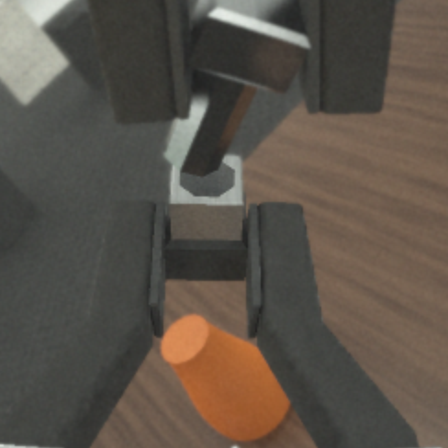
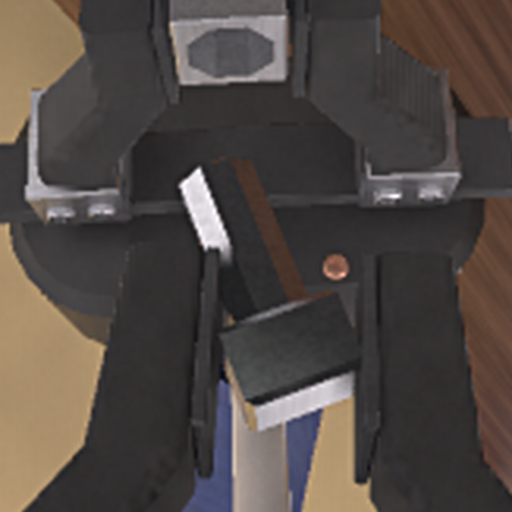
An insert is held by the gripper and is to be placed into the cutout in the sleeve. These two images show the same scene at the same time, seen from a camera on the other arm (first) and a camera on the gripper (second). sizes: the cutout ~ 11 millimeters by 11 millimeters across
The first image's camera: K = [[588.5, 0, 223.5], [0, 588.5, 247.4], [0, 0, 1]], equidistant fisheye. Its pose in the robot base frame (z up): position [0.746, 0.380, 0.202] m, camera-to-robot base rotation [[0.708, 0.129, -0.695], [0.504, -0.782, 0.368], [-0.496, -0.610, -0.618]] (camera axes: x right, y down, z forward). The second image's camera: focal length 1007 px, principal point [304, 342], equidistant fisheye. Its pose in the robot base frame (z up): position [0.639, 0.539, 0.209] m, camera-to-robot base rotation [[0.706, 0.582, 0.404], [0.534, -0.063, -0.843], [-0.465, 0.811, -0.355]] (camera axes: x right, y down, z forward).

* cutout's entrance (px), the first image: [207, 177]
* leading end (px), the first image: [191, 156]
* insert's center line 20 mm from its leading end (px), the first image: [231, 64]
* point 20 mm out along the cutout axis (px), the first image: [208, 94]
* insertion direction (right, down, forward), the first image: [-0.03, 0.64, 0.77]
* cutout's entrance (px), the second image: [230, 53]
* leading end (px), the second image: [215, 177]
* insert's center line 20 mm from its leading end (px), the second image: [271, 315]
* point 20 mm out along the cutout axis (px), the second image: [236, 193]
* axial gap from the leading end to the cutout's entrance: 13.1 mm
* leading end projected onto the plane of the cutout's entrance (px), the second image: [213, 91]
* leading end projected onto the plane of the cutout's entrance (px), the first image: [191, 209]

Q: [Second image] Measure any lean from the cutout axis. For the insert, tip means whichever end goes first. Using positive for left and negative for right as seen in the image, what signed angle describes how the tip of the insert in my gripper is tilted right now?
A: 18.0°

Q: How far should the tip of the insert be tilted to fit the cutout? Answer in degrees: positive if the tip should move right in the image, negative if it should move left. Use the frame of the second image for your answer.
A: +18.0°

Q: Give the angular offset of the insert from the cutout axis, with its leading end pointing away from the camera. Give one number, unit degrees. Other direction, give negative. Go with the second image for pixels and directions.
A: -0.3

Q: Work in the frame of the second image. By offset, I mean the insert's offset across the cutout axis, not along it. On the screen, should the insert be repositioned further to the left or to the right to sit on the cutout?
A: It should be repositioned further to the right.

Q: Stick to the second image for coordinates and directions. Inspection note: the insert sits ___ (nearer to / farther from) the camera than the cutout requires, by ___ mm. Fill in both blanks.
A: Farther from, 8.9 mm

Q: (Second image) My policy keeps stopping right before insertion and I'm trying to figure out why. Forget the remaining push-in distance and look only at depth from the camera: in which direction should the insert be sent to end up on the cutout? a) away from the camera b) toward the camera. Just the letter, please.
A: b
